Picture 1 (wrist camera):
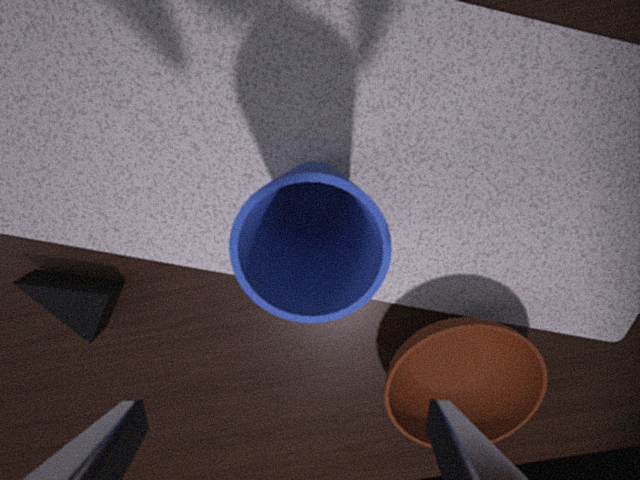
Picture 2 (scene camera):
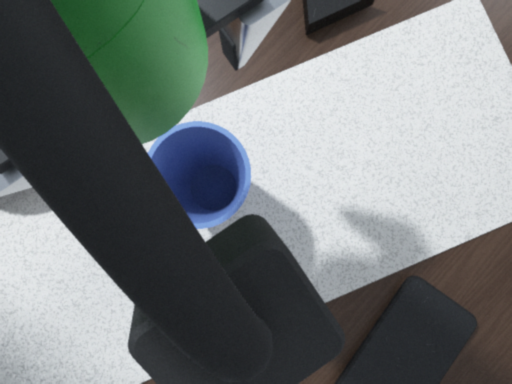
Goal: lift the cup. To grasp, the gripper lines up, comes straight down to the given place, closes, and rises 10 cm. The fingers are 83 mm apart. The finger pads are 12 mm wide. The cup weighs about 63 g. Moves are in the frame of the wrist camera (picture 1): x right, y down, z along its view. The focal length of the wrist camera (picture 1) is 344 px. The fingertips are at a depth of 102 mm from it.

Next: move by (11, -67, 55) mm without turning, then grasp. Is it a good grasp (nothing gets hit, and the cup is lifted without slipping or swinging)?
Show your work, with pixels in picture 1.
Open fingertips: (231, 205) and (413, 205)
Their height above the table: 86 mm
Way in: clear.
The fingers overlap it by 20 mm from their tips.
Width at the pads: 62 mm
Once gripped, the pads press on it about 20° from head-on.
Weight: about 63 g
Center of mass: (313, 216), 16 mm horizontally from the middle of where it's gripped
The pads can hold that.
Answer: Yes
